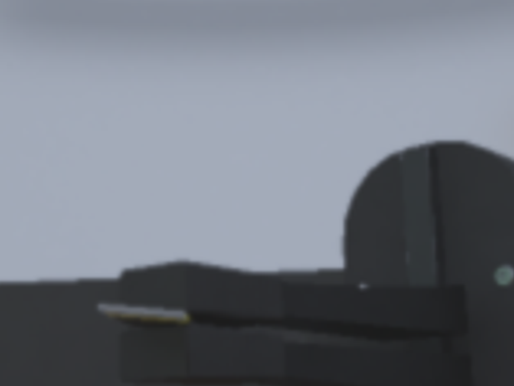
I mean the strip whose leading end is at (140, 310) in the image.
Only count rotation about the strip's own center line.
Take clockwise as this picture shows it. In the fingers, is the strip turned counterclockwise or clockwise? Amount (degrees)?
7° clockwise
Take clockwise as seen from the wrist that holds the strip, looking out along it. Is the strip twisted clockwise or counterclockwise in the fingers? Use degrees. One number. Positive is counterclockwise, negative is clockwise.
7
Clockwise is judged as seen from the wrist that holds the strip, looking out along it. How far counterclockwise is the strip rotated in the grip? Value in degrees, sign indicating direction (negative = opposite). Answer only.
7
